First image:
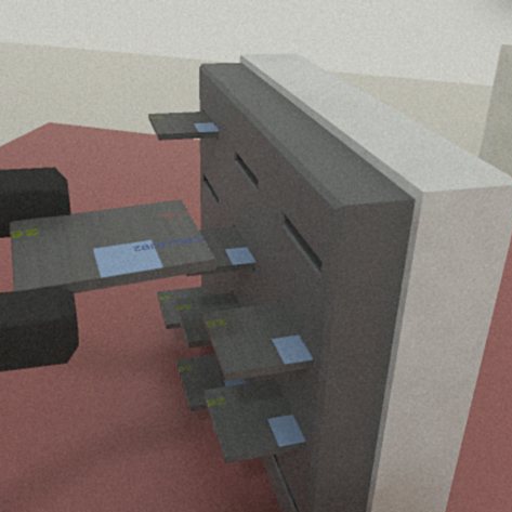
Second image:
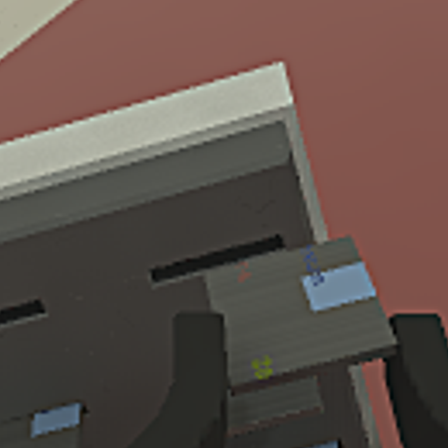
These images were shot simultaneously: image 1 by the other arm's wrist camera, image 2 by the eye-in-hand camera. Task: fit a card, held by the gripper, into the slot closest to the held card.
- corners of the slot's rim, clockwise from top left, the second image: [149, 272], [281, 236], [284, 249], [153, 284]
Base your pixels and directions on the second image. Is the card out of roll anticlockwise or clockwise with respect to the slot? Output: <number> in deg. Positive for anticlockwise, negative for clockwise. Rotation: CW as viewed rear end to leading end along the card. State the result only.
-3
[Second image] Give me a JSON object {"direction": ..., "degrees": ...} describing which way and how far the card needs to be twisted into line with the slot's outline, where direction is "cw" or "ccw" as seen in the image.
{"direction": "ccw", "degrees": 3}
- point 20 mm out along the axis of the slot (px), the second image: [222, 317]
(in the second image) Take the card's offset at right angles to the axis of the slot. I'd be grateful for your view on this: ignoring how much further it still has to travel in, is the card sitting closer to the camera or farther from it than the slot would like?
closer
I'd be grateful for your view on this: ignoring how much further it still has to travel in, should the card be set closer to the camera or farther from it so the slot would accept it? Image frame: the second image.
farther
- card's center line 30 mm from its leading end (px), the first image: [25, 257]
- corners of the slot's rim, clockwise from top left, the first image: [282, 213], [320, 263], [319, 275], [282, 224]
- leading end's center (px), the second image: [278, 259]
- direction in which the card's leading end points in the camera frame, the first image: [0.94, -0.16, 0.32]
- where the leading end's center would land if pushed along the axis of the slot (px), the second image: [265, 192]
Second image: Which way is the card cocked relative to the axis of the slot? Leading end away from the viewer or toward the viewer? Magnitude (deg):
toward, 1 degree
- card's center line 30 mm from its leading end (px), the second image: [311, 362]
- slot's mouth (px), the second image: [216, 261]
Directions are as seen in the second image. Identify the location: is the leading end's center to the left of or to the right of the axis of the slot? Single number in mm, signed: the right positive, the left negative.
10
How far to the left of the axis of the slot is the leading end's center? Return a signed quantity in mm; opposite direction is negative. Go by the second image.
-10
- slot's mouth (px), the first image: [300, 242]
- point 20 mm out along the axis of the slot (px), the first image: [209, 251]
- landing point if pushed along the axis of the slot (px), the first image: [323, 219]
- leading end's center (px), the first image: [197, 231]
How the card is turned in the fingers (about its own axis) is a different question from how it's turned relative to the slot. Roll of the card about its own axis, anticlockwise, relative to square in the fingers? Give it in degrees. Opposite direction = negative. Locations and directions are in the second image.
14
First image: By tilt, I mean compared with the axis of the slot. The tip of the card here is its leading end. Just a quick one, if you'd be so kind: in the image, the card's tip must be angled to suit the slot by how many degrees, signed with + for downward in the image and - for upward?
+3°
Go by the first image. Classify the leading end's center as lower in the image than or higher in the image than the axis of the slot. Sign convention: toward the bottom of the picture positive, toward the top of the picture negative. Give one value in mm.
-4
